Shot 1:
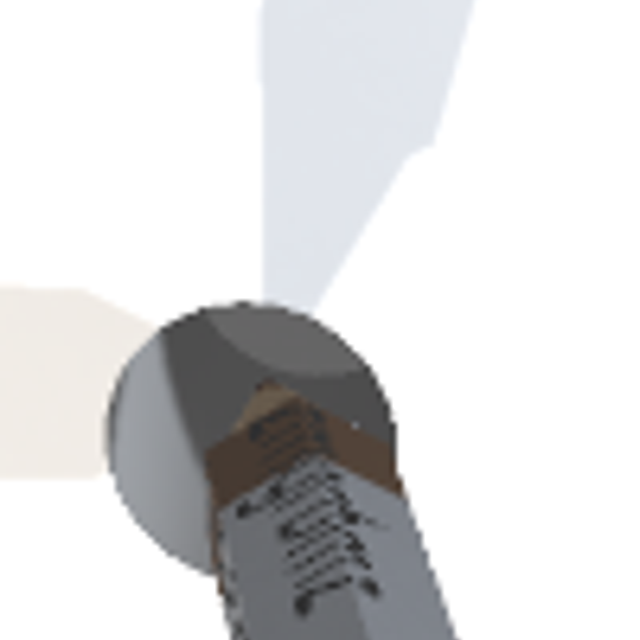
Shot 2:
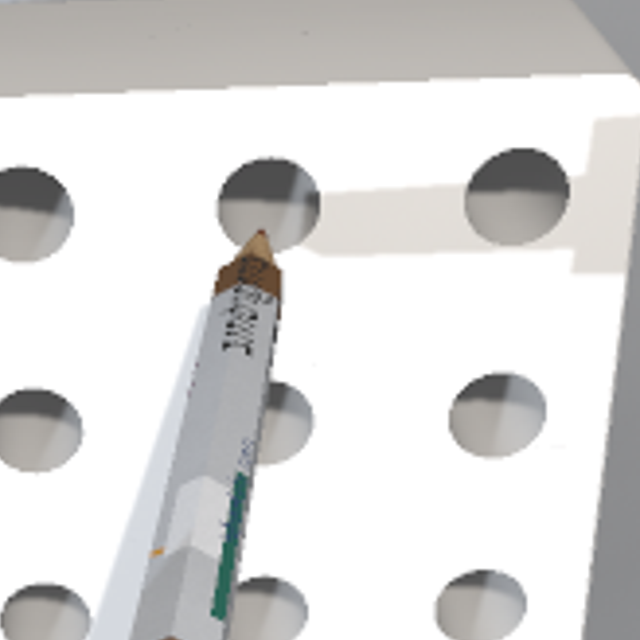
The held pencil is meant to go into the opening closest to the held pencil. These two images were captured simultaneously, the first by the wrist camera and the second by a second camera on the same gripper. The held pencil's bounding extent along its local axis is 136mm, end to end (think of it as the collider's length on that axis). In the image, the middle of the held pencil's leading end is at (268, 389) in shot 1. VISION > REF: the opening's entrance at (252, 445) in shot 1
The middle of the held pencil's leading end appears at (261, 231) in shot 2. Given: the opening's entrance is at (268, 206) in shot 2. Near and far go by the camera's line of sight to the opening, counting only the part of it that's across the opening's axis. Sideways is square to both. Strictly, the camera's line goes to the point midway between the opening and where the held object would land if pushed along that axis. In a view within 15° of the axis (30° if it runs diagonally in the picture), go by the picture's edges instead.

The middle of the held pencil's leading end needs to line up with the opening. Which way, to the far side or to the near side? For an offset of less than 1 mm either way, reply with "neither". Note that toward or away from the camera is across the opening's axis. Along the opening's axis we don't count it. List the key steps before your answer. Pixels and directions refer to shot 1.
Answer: Shot 1: leading end at (268, 389), opening at (252, 445)
Shot 2: leading end at (261, 231), opening at (268, 206)
Let g be the gap along the axis, d the offset away from shot 1's camera, and s the offset to the right in shot 1
s ≈ 0.0 mm
In shot 1 it looks -3.0 mm out along the axis: 0.29 g + 0.96 d = -3.0
In shot 2 it looks 3.2 mm out along the axis: 0.38 g - 0.78 d - 0.49 s = 3.2
Solving: g = 1.2 mm, d = -3.5 mm
So: Far side
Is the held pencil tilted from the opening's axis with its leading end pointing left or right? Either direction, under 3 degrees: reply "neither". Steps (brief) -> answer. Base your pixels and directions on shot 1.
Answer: Leading end at (268, 389)
30 mm back along its center line: (319, 567)
If it were straight, that would be at (213, 566)
The difference has a component of 101.8 px right
At about 22.43 px/mm, that's 101.8 / 22.43 = 4.5 mm
Its rear end leans asin(4.5 / 30) = 9° that way, so its leading end points left
So: Left
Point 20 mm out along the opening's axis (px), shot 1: (215, 561)
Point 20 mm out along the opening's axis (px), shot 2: (281, 262)
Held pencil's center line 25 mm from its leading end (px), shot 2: (247, 303)
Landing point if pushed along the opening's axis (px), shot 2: (260, 228)
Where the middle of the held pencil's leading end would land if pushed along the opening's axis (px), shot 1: (270, 382)
